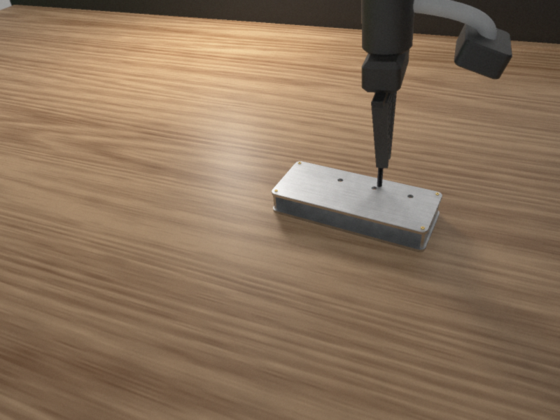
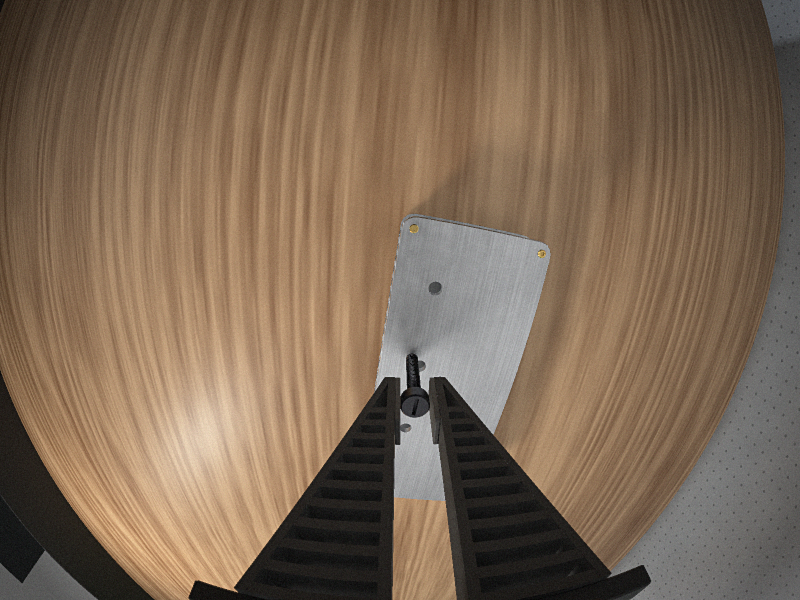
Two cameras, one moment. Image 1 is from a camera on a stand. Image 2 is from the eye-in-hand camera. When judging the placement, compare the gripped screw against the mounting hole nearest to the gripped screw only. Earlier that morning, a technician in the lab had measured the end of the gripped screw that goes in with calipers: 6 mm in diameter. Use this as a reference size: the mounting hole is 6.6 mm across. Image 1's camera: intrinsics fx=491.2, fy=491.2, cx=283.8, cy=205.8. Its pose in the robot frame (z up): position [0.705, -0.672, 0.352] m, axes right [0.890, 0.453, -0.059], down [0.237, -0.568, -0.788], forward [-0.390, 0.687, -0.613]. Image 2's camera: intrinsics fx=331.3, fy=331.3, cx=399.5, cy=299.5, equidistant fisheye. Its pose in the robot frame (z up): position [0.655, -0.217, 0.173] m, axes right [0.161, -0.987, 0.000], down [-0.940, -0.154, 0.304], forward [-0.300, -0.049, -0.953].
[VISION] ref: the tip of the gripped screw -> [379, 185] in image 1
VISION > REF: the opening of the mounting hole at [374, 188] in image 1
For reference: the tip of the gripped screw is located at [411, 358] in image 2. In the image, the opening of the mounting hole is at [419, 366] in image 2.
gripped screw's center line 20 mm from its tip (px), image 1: [380, 170]
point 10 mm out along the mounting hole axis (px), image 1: [374, 180]
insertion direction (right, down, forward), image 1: [0.06, 0.79, 0.61]
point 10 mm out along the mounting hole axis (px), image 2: [420, 376]
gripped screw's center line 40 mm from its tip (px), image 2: [415, 406]
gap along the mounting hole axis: 1.1 mm
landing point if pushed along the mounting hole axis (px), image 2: [411, 357]
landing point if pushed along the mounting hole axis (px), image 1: [379, 186]

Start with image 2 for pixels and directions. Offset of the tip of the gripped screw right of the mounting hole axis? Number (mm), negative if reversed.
-3.3

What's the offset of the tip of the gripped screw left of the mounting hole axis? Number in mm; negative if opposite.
+3.3

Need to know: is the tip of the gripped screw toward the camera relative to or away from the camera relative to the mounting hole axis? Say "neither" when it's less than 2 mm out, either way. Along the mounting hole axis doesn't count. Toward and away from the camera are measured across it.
toward

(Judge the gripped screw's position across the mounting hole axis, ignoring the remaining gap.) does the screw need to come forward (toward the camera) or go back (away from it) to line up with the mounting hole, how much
back, 5.3 mm
